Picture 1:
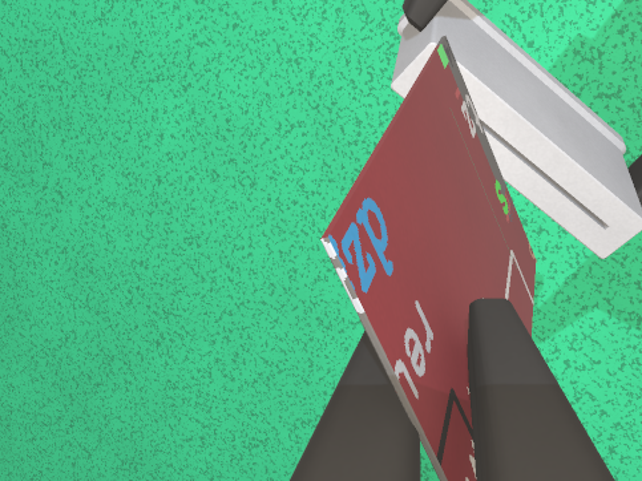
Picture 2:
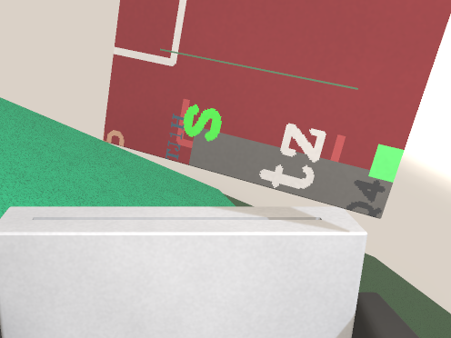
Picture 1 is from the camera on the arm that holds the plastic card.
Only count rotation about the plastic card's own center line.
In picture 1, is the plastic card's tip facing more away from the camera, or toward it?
away

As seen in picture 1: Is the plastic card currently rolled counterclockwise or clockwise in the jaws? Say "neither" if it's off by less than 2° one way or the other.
counterclockwise
